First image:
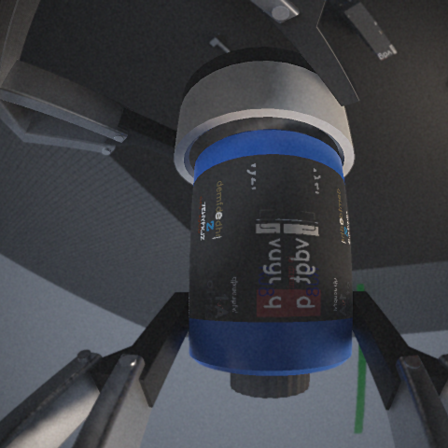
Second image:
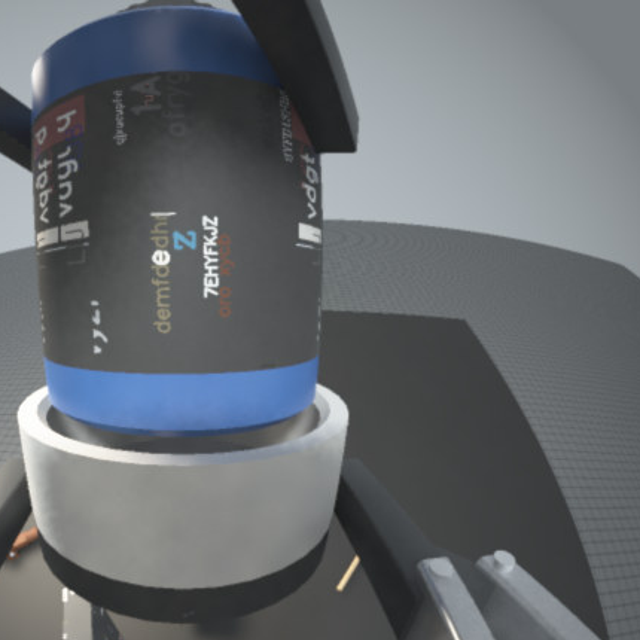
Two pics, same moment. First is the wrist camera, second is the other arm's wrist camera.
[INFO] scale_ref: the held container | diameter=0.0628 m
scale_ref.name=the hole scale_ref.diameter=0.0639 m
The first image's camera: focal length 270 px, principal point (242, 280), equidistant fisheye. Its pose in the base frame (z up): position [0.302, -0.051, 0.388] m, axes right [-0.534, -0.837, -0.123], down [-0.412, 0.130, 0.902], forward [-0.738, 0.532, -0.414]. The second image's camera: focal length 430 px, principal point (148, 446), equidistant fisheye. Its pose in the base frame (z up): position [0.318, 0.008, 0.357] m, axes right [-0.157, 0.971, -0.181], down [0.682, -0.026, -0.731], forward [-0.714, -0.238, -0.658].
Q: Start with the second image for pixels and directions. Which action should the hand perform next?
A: Shift the held container 2.5 mm toward the viewer. Then slide it straight in.
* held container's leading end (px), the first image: (268, 168)
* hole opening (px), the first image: (264, 166)
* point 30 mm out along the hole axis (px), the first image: (265, 233)
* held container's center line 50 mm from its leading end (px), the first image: (270, 285)
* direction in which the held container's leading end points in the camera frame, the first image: [0.00, -1.00, 0.09]
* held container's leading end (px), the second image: (181, 391)
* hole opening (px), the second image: (183, 395)
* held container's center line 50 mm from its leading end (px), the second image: (177, 178)
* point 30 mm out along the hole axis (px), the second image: (180, 264)
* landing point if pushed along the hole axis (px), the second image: (181, 392)
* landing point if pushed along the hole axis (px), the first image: (268, 168)
